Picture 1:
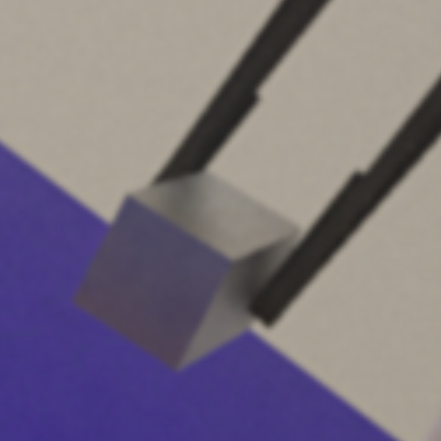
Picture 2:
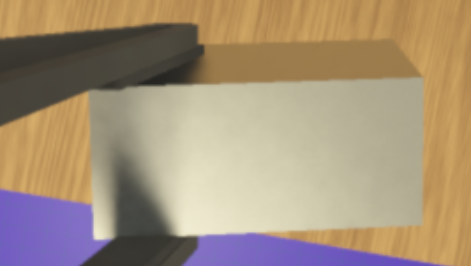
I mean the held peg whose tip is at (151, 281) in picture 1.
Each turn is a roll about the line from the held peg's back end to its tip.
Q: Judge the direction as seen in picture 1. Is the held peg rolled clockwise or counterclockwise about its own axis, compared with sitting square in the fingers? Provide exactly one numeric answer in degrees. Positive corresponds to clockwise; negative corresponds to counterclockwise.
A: -7.7
